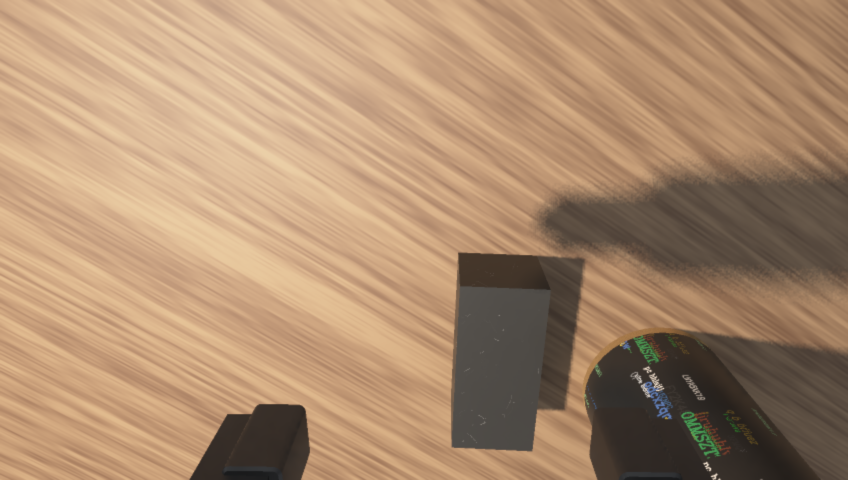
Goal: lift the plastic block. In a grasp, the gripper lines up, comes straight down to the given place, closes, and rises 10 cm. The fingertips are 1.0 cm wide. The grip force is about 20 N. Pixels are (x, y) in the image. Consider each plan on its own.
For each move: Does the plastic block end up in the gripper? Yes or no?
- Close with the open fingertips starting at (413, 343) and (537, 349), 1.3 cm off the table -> Yes
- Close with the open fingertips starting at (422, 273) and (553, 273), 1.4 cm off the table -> Yes
